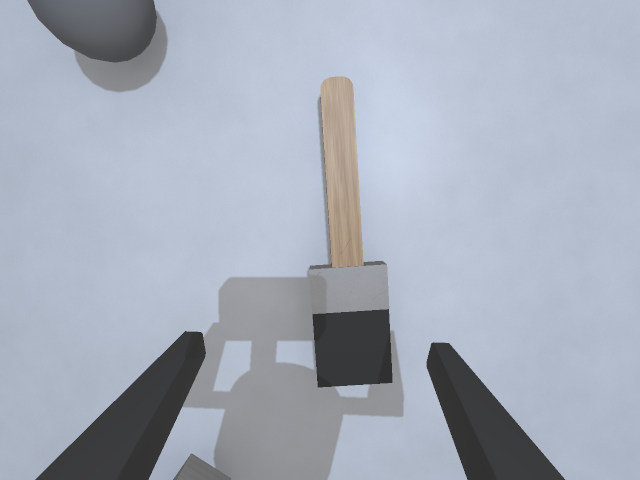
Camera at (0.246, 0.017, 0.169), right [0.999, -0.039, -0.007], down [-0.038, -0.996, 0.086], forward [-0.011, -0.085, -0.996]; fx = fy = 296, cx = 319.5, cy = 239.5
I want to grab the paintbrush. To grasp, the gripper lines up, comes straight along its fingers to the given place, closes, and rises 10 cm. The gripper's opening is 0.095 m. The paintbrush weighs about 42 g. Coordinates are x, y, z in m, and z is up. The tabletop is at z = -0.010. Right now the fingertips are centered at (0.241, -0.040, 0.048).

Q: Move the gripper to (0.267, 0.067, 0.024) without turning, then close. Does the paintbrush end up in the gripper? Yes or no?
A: No

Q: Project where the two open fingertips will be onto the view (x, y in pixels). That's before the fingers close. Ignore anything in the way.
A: (261, 100) and (462, 108)

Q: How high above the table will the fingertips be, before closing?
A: 0.034 m
